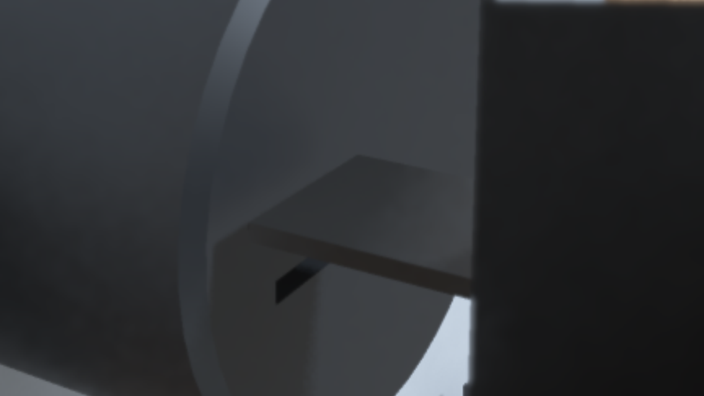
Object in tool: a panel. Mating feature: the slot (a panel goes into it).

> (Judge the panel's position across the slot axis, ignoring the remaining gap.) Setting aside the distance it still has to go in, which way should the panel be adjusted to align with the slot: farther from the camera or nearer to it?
Farther

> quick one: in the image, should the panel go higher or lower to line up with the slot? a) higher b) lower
b

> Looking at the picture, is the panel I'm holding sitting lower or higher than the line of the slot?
higher

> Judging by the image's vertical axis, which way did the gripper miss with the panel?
Up
